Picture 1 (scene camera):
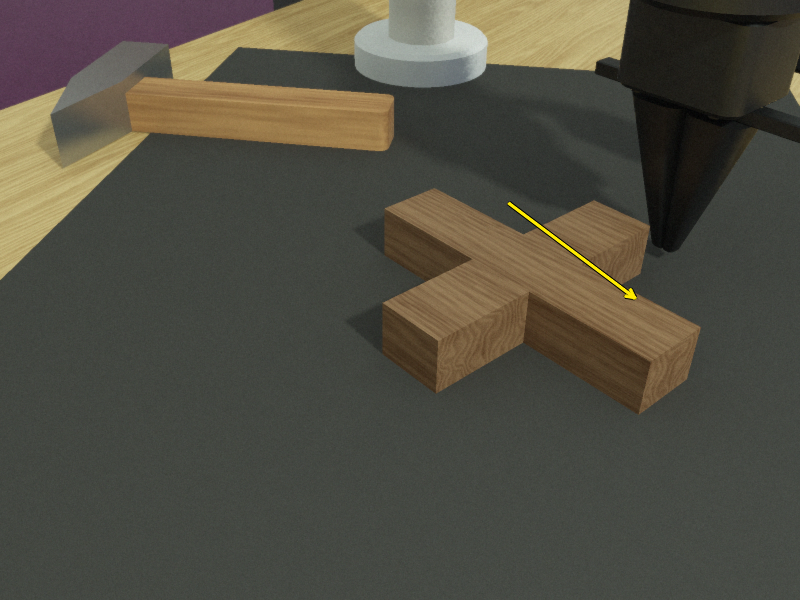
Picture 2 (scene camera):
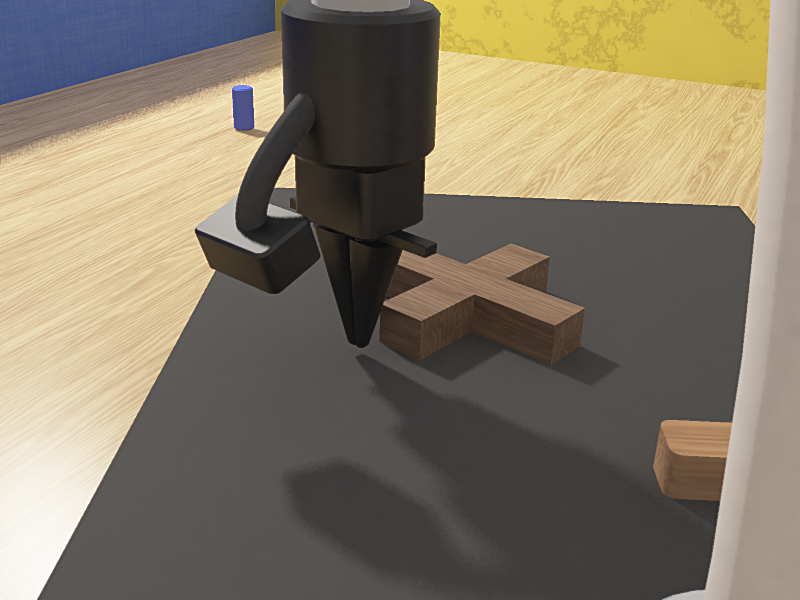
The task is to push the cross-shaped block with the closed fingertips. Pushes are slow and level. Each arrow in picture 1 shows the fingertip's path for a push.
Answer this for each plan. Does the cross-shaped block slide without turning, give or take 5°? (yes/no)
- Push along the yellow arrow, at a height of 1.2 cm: no
